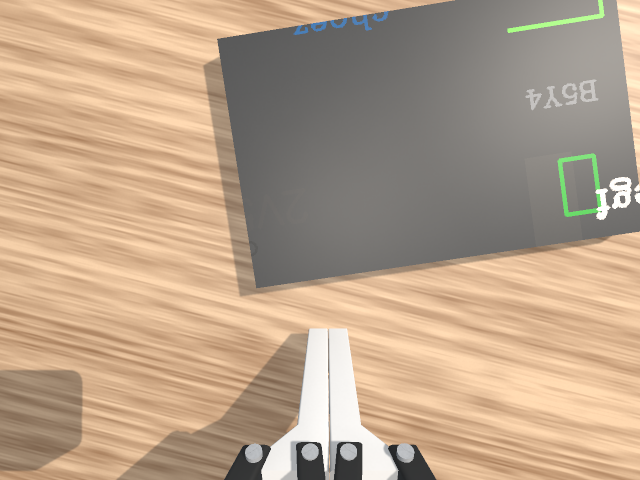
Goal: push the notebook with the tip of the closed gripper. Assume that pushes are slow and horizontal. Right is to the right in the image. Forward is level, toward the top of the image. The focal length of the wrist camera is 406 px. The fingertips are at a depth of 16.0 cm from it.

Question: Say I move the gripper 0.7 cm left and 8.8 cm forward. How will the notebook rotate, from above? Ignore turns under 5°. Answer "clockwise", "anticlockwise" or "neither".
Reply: clockwise

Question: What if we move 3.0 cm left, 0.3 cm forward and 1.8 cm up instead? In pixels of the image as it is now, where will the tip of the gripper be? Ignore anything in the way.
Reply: (243, 349)
